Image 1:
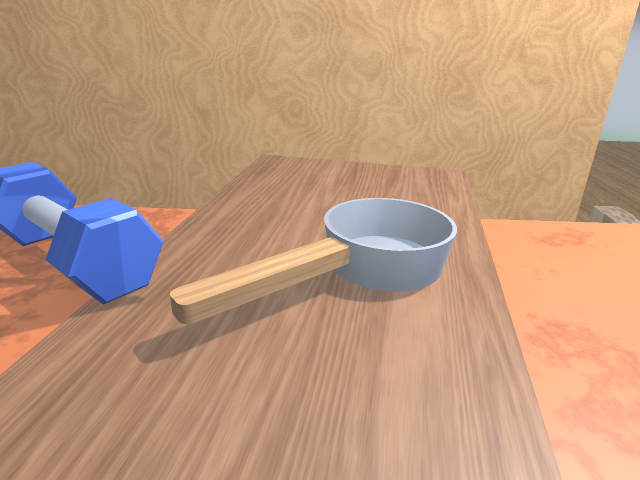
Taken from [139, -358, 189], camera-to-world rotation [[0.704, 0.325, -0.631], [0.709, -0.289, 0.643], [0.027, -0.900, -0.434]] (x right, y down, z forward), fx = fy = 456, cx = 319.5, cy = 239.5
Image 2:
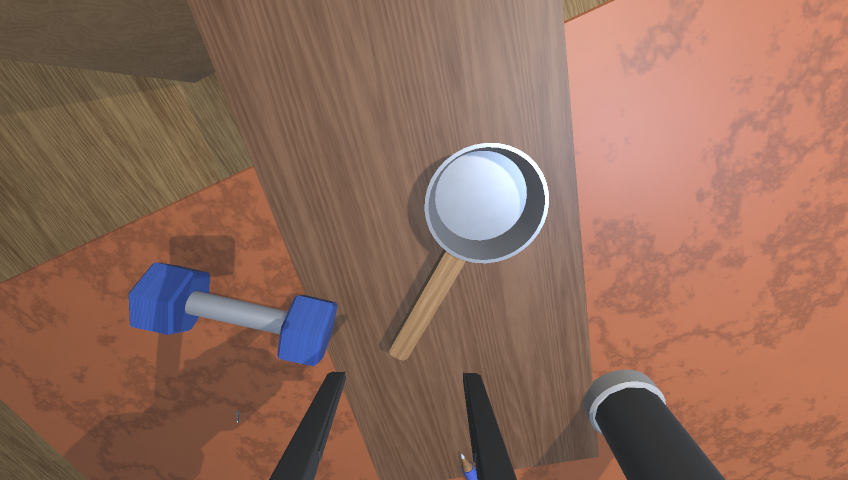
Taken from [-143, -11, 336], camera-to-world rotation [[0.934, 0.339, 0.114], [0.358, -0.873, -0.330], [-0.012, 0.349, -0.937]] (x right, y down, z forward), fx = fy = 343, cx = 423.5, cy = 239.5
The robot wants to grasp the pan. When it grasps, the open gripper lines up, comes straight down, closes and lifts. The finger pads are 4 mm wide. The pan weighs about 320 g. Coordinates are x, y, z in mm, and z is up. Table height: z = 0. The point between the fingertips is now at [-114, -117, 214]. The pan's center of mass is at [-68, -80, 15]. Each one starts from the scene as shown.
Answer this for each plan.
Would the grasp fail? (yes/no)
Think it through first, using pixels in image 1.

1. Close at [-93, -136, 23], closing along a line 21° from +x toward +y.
Open fingertips: [277, 245] and [337, 259]
Their height above the table: 23 mm
Way in: a finger hits the pan at [336, 247].
Answer: yes

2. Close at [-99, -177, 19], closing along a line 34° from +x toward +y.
Open fingertips: [228, 267] and [295, 275]
Their height above the table: 19 mm
Way in: a finger hits the pan at [294, 258].
Answer: yes
